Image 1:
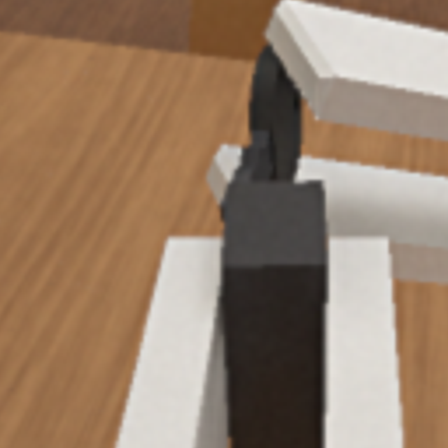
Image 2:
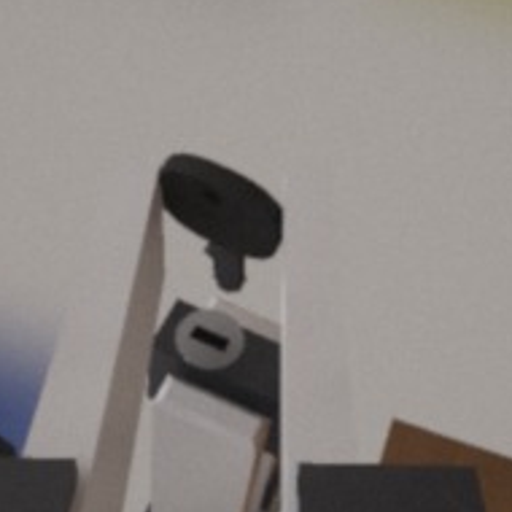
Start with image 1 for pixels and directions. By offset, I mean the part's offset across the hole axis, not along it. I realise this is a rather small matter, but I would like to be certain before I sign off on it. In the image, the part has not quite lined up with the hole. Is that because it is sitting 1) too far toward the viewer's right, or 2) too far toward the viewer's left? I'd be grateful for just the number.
2
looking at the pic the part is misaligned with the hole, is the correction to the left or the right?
to the right
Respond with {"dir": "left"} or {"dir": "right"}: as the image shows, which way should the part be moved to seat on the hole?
{"dir": "right"}
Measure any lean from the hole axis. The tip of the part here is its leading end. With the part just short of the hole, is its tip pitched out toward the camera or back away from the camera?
Back away from the camera
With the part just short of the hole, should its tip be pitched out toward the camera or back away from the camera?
Out toward the camera
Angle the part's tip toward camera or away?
toward
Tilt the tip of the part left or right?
Right
